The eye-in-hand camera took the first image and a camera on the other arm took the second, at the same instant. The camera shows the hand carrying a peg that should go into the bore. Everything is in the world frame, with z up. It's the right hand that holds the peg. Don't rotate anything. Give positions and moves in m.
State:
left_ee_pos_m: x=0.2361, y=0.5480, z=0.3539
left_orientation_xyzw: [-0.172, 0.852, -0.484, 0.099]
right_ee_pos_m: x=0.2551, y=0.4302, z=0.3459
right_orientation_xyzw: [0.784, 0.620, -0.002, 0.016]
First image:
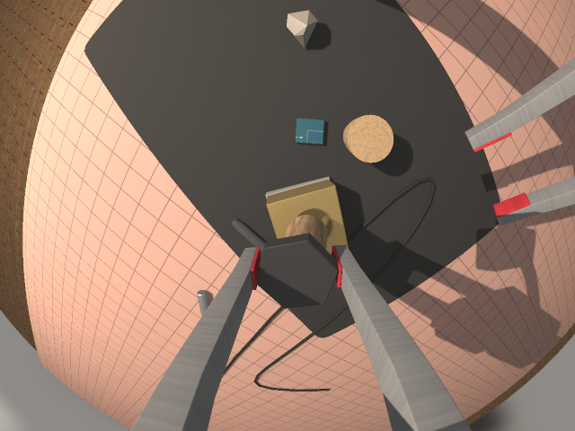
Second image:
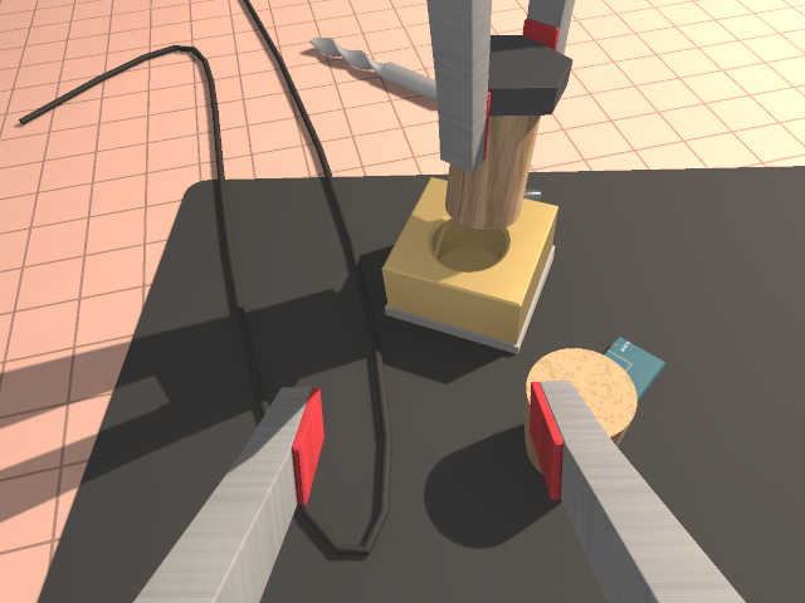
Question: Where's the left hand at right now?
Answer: x=0.2361, y=0.5480, z=0.3539
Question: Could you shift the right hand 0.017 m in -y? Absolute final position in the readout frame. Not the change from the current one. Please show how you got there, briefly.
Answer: Now at x=0.2551, y=0.4302, z=0.3459
Move by x=0.0000, y=-0.0170, z=0.0000
x: 0.2551 + 0.0000 = 0.2551
y: 0.4302 - 0.0170 = 0.4132
z: 0.3459 + 0.0000 = 0.3459
=> x=0.2551, y=0.4132, z=0.3459
